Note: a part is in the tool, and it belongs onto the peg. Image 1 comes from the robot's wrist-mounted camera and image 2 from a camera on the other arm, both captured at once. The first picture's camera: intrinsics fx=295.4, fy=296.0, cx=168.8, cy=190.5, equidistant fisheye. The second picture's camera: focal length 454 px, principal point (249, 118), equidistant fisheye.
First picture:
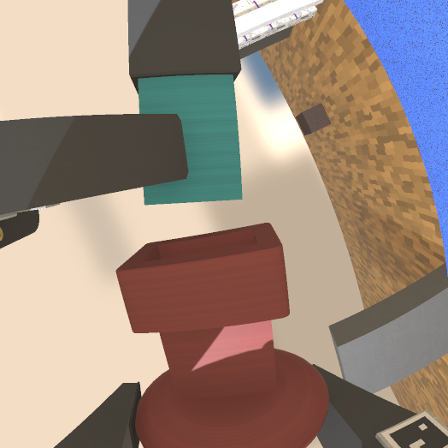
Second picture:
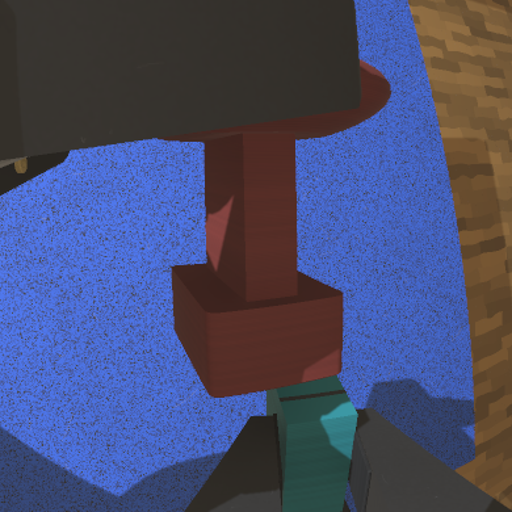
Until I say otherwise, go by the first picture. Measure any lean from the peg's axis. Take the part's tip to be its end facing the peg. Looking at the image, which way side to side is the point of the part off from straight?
Left
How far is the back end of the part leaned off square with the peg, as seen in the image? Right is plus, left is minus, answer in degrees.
9°
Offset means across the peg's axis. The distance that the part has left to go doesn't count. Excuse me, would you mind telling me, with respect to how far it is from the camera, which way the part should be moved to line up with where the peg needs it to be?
Farther from the camera
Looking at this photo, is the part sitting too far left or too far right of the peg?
It's sitting too far right.
